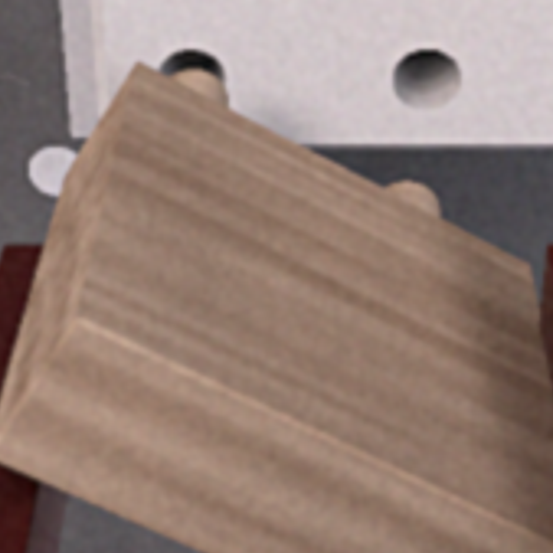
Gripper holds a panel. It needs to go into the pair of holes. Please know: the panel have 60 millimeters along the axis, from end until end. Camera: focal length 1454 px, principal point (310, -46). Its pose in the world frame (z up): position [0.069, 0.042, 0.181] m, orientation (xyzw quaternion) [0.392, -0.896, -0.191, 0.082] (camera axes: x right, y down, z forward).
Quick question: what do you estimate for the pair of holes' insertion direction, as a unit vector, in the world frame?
[0.00, 0.00, -1.00]
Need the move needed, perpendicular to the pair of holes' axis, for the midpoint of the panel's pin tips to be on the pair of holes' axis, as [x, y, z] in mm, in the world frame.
[2.7, -3.7, 0.0]
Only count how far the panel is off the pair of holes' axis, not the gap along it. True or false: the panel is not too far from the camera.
False
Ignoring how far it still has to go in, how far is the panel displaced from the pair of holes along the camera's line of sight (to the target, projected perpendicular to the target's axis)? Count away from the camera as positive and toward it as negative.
+5 mm
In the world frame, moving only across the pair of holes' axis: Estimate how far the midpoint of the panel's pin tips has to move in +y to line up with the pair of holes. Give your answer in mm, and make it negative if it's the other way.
-4
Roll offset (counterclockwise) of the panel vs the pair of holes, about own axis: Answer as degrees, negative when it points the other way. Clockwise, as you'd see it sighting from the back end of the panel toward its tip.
-31
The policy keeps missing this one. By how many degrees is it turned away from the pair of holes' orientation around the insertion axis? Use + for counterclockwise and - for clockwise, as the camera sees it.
-31°
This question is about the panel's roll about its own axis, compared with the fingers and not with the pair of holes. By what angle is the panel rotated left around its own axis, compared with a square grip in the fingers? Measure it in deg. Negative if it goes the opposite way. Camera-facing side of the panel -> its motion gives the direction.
-31
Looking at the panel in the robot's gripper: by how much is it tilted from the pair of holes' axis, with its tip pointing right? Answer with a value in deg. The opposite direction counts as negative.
0
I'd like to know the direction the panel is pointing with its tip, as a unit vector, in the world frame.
[0.00, 0.00, -1.00]
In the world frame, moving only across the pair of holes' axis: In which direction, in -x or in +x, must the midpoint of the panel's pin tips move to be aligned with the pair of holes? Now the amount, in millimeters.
3 mm +x
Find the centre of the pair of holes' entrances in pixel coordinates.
(309, 79)
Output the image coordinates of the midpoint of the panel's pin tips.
(301, 154)
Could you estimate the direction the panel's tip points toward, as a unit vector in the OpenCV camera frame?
[0.00, -0.41, 0.91]
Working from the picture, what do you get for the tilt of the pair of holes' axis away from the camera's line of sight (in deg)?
29
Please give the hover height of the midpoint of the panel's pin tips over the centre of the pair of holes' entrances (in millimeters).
11
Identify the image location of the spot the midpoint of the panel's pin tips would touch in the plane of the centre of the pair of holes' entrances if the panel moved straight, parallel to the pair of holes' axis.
(302, 109)
